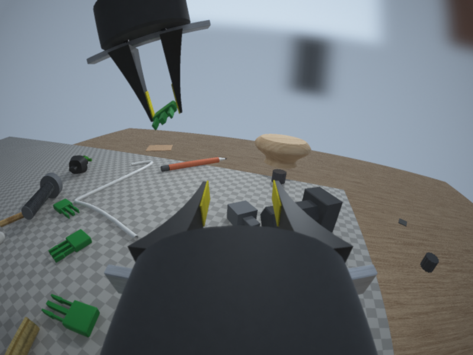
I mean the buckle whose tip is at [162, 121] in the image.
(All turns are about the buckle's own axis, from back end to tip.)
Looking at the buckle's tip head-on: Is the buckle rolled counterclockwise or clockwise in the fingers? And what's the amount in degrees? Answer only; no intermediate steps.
counterclockwise, 20°

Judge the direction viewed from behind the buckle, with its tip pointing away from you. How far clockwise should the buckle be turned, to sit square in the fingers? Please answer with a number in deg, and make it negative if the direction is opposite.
-20

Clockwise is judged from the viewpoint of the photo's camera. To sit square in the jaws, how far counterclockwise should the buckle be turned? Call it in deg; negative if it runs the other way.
-20

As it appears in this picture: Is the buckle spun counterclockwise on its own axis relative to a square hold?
yes
